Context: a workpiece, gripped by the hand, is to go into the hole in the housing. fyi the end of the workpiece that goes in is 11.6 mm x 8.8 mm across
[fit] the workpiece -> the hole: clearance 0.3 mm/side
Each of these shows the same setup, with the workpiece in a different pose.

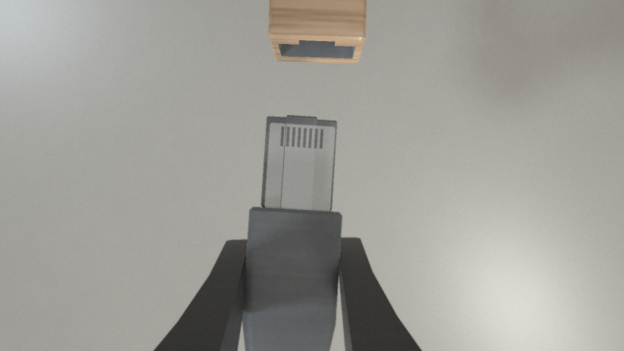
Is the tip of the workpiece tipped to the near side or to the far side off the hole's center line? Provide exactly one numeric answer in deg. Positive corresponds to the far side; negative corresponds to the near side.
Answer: 2
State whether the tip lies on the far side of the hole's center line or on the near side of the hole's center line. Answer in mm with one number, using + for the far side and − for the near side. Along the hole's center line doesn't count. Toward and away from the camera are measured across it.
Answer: 3.6
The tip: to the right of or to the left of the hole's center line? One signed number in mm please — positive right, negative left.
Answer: -2.1
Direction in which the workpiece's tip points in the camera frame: [0.06, -1.00, 0.03]

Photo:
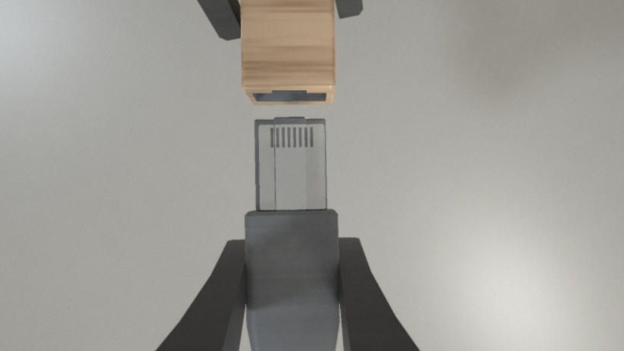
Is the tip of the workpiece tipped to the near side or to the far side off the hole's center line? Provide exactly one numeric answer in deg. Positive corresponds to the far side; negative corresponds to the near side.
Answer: 0
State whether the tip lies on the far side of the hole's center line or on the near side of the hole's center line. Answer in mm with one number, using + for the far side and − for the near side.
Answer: 0.0
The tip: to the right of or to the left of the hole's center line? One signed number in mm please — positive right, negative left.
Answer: 0.0
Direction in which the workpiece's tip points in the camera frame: [-0.02, -1.00, 0.00]

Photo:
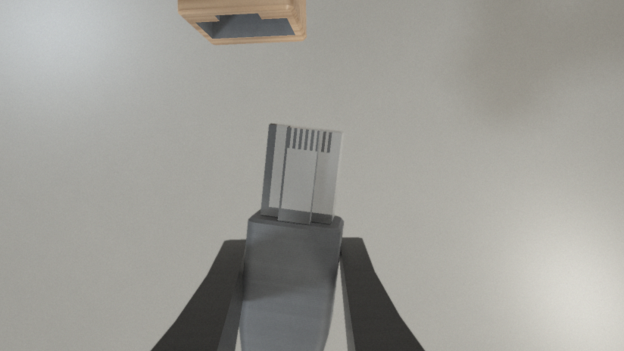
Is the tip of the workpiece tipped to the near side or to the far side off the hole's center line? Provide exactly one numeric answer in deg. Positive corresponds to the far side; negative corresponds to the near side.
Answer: -9
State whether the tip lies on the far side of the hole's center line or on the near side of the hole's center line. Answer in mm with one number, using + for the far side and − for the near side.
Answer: 12.0
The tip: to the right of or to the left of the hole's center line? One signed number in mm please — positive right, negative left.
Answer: 8.7
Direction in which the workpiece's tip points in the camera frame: [0.11, -0.98, -0.16]

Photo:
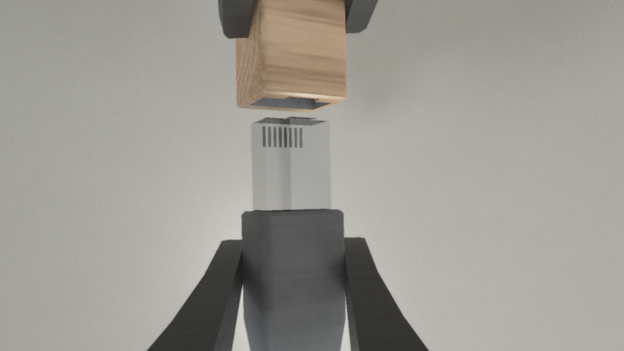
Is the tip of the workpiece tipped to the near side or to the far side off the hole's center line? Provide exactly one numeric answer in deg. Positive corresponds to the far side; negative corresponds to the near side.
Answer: 0
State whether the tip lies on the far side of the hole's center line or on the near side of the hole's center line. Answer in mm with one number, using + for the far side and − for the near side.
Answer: 0.1
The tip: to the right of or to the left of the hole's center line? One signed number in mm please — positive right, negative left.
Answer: -0.1
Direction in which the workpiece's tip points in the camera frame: [-0.02, -1.00, 0.00]

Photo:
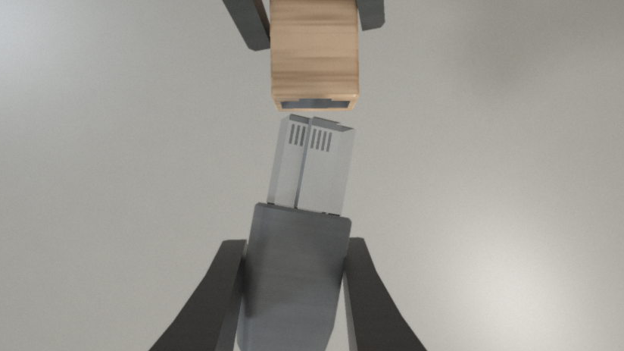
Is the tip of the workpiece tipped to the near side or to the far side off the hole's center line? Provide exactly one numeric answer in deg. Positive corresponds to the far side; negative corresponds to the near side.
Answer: 2
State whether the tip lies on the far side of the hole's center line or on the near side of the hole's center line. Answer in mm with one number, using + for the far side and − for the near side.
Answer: -4.2
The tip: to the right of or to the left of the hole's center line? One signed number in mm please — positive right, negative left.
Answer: 0.5
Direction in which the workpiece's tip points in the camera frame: [0.17, -0.98, 0.04]
